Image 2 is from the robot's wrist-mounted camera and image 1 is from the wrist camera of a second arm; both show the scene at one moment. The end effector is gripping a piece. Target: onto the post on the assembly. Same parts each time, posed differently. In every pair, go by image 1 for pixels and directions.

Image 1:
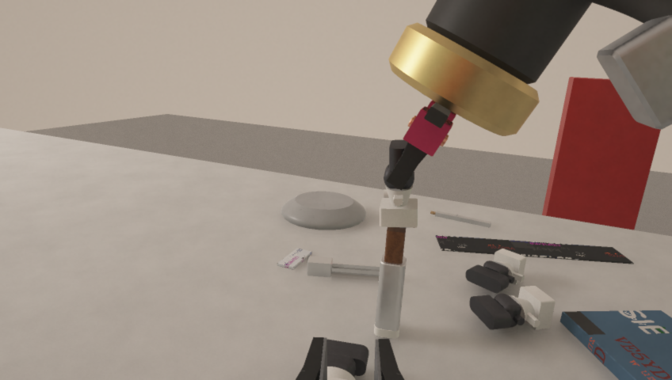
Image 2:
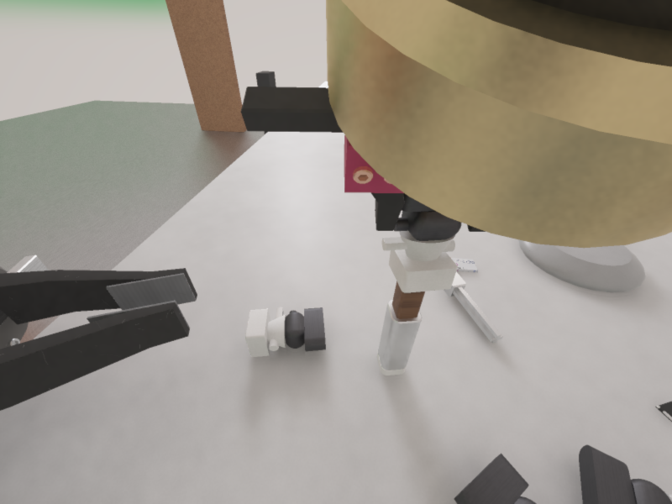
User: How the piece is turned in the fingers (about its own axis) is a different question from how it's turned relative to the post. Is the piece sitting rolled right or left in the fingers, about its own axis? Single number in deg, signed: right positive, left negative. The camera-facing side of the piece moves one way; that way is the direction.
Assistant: 7
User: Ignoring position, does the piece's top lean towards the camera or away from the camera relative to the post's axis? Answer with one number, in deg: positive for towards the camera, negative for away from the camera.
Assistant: 0
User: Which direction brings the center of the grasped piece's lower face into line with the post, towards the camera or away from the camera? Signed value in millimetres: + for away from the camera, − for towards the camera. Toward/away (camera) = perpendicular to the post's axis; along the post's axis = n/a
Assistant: -2
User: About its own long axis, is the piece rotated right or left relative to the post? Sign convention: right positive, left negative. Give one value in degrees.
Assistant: 2
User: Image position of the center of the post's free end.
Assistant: [396, 228]

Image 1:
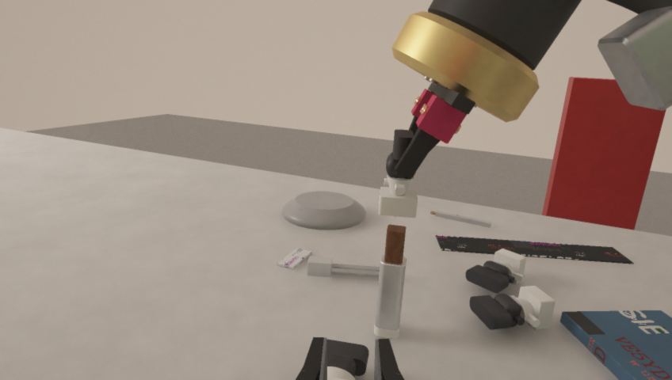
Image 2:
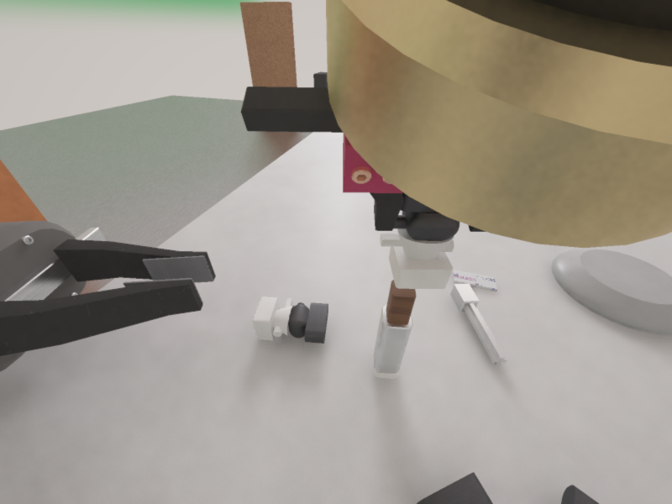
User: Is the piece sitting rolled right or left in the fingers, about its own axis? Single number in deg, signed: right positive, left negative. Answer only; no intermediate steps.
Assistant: 0
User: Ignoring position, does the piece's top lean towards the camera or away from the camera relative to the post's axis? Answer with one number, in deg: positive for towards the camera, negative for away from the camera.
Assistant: 0
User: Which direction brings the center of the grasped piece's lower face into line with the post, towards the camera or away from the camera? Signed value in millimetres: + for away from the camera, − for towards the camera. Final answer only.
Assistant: -4
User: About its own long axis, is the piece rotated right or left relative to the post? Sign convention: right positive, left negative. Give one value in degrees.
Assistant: 5
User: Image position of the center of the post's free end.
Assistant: [396, 228]
